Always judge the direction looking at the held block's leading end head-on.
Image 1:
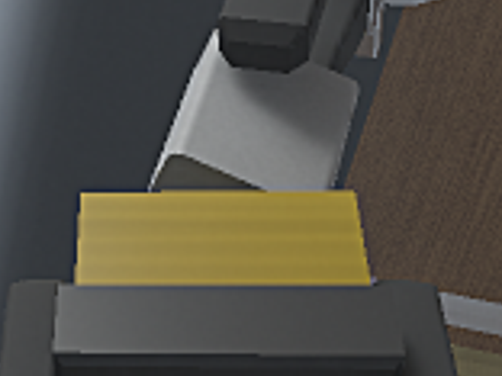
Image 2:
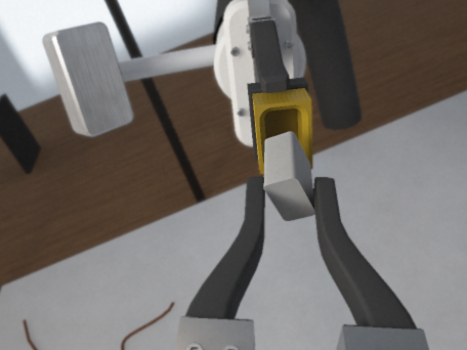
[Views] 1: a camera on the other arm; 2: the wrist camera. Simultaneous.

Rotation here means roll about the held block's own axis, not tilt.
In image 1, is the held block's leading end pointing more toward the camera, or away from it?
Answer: Toward
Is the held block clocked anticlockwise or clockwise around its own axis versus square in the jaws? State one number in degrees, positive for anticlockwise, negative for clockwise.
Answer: -23
